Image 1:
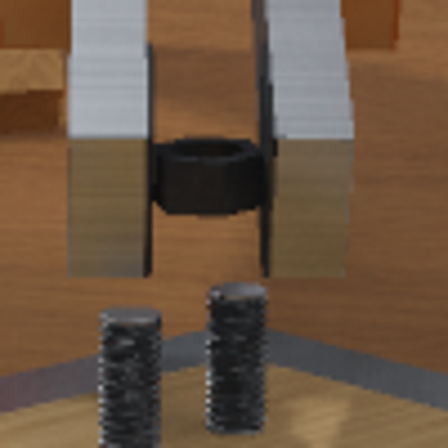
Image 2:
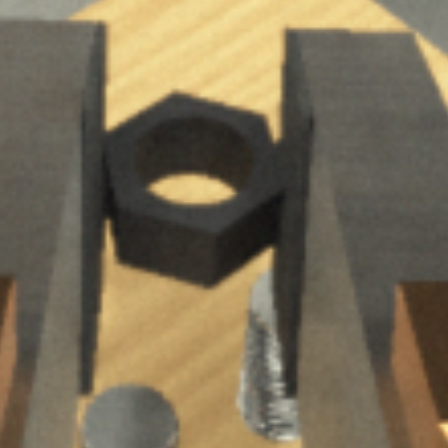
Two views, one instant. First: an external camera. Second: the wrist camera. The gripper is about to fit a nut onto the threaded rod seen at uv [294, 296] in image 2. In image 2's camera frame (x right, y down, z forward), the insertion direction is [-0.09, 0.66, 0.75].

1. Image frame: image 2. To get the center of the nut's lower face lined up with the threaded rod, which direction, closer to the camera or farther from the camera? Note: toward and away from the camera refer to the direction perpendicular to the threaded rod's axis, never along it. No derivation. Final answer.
farther

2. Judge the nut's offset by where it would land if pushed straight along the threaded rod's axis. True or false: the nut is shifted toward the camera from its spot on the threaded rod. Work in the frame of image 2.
True

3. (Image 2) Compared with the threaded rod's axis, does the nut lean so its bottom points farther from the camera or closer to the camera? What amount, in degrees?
closer, 3°
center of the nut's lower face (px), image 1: (207, 203)
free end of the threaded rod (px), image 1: (131, 312)
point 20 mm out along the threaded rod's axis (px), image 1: (133, 151)
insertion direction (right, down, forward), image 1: [-0.02, 1.00, 0.08]
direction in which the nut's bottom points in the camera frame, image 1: [-0.01, 0.99, 0.13]
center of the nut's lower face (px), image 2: (190, 218)
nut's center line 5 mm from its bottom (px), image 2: (193, 175)
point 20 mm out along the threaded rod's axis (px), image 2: (315, 145)
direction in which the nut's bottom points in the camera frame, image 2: [-0.11, 0.70, 0.71]
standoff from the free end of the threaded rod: 13.2 mm
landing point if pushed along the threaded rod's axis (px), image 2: (185, 314)
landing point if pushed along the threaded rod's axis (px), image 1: (206, 309)
